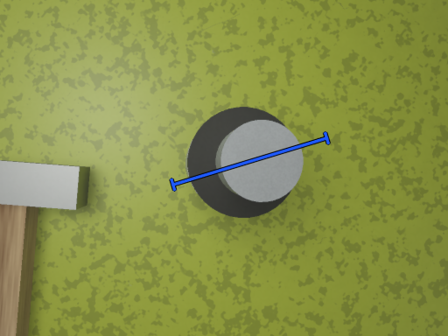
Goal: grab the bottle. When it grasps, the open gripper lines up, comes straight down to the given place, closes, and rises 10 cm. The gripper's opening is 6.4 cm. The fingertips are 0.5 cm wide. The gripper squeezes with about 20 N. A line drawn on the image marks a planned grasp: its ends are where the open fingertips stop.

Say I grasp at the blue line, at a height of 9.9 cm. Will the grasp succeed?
Yes.
